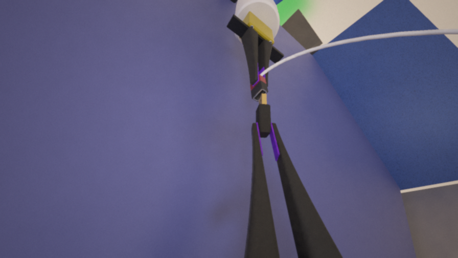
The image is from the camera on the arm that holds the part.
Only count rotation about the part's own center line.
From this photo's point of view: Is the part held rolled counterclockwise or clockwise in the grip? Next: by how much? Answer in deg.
3° clockwise
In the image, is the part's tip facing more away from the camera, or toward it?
Away
